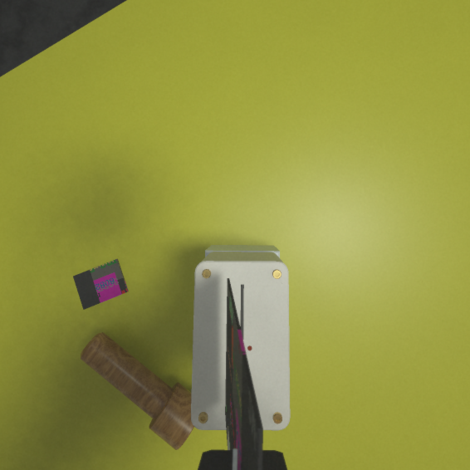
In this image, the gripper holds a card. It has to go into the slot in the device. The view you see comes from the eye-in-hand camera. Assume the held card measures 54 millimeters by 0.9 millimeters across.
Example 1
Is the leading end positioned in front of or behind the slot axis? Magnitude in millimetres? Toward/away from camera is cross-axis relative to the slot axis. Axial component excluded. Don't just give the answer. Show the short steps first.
Leading end at (227, 344), slot at (241, 347)
Gap along the axis ≈ 10.3 mm
Pushed straight in, it lands at (228, 335)
Its miss has a component of 11.4 px toward the viewer
Scale that way ≈ 2.39 px/mm
Offset = 11.4 / 2.39 = 4.8 mm
Answer: 4.8 mm in front

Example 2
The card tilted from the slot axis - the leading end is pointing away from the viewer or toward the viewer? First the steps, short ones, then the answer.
Leading end at (227, 344)
50 mm back along its center line: (237, 436)
If it were straight, that would be at (216, 422)
The difference has a component of 13.2 px away from the viewer
At about 4.29 px/mm, that's 13.2 / 4.29 = 3.1 mm
Its back end leans asin(3.1 / 50) = 4° that way, so its leading end points toward the viewer
Answer: Toward

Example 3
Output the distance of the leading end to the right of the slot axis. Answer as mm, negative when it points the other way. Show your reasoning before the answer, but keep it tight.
Leading end at (227, 344), slot at (241, 347)
Gap along the axis ≈ 10.3 mm
Pushed straight in, it lands at (228, 335)
Its miss has a component of 14.3 px to the left
Scale that way ≈ 2.25 px/mm
Offset = 14.3 / 2.25 = 6.4 mm
Answer: -6.4

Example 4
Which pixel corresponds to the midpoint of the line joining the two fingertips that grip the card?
(242, 457)

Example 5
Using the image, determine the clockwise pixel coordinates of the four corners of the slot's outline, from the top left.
(240, 286), (243, 286), (242, 412), (239, 412)

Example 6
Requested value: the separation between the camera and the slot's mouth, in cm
16.0 cm

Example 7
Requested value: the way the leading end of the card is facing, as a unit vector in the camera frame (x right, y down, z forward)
[-0.11, 0.06, 0.99]

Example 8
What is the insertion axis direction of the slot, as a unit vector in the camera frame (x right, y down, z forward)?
[-0.01, 0.13, 0.99]

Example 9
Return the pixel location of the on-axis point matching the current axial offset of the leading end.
(241, 358)

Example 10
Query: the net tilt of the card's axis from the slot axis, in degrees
7
